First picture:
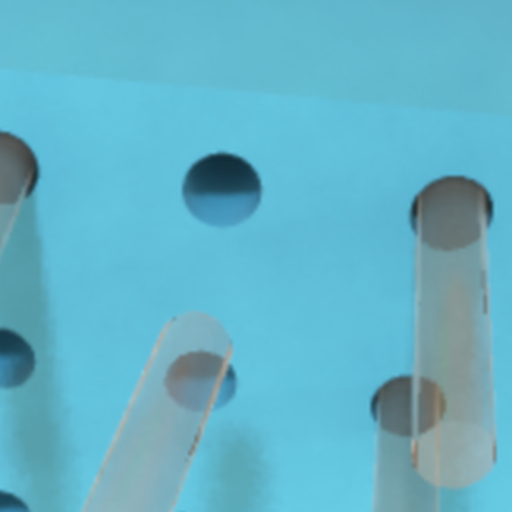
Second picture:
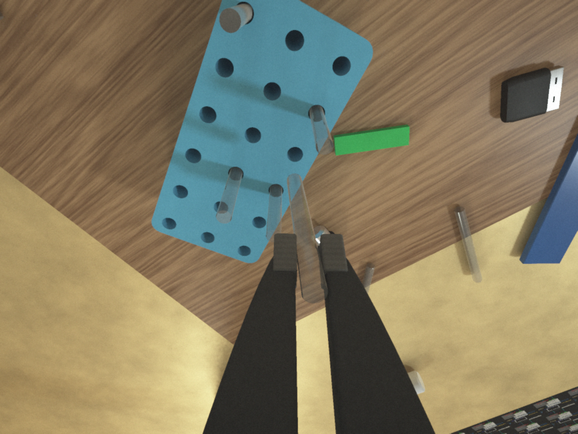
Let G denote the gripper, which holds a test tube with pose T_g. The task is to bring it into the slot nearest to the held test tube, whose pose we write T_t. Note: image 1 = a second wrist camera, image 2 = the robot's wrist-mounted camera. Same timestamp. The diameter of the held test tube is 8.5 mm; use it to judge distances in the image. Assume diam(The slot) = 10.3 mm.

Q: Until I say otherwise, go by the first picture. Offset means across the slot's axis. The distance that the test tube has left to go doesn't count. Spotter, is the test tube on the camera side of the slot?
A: No
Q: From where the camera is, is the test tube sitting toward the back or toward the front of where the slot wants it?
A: back
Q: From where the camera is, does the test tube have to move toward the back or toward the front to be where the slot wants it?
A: front
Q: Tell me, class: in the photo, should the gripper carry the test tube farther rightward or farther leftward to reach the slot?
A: It should carry it farther leftward.
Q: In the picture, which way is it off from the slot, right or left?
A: right
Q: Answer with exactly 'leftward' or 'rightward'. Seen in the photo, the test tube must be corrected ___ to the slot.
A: leftward
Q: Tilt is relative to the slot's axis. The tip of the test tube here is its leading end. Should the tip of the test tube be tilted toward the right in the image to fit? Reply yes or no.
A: no
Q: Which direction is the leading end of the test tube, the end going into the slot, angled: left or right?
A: right
